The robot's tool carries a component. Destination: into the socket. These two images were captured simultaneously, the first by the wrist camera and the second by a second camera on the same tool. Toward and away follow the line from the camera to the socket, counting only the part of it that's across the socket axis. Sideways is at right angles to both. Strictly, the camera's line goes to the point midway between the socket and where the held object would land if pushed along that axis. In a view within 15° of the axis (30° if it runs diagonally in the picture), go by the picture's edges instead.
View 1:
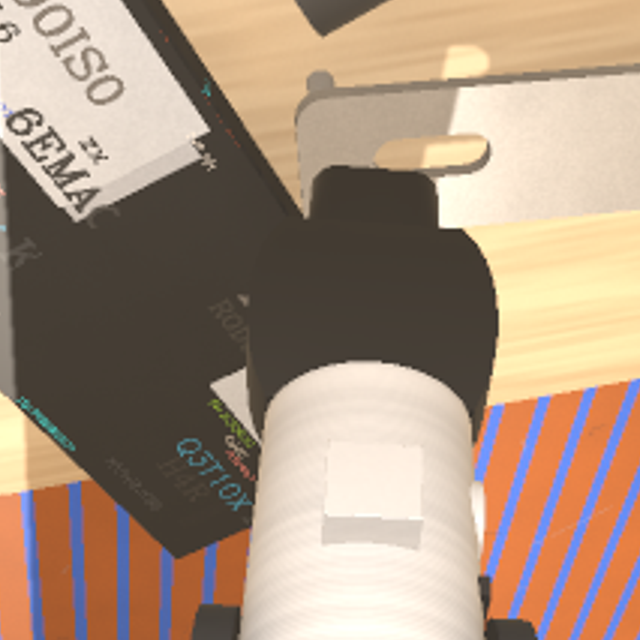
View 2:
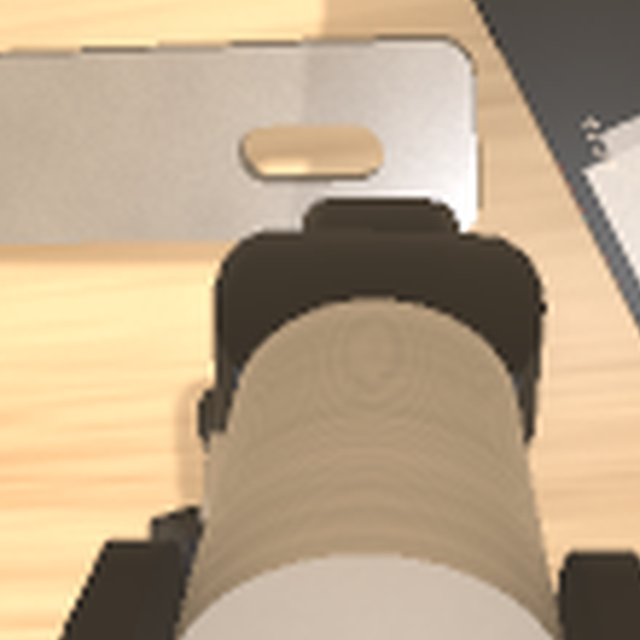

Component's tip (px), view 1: (375, 187)
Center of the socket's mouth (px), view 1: (433, 157)
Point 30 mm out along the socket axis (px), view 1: (466, 259)
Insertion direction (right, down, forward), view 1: [-0.15, -0.66, 0.74]
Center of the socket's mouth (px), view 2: (310, 154)
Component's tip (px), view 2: (380, 225)
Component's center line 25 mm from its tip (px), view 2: (378, 299)
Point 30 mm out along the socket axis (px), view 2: (258, 233)
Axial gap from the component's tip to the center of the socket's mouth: 15.2 mm
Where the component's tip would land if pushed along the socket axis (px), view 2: (398, 185)
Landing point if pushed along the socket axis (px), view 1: (363, 138)
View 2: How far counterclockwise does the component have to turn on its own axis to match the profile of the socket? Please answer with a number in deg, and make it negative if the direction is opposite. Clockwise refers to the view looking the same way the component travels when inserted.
6
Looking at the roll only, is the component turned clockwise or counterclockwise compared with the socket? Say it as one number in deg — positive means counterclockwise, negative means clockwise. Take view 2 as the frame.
-6
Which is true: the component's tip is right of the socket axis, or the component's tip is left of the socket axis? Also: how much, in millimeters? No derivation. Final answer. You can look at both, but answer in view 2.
12.6 mm right
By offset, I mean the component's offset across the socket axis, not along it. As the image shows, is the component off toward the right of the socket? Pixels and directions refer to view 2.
Yes
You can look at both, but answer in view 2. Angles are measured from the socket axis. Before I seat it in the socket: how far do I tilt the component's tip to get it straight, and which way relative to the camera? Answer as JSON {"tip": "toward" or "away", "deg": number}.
{"tip": "toward", "deg": 6}
